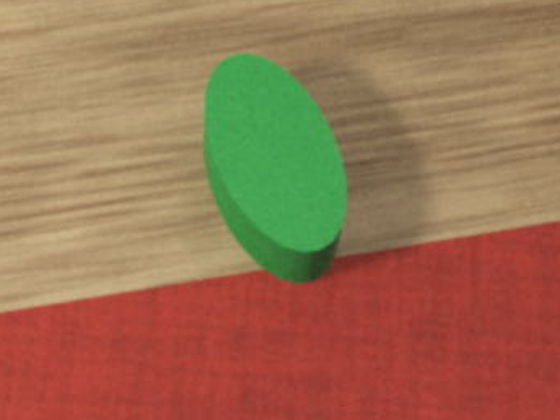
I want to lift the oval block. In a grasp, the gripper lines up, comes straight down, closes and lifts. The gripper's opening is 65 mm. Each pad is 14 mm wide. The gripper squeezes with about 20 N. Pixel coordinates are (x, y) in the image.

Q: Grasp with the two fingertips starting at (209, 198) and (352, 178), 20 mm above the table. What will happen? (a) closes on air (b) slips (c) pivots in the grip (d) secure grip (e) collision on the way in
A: d
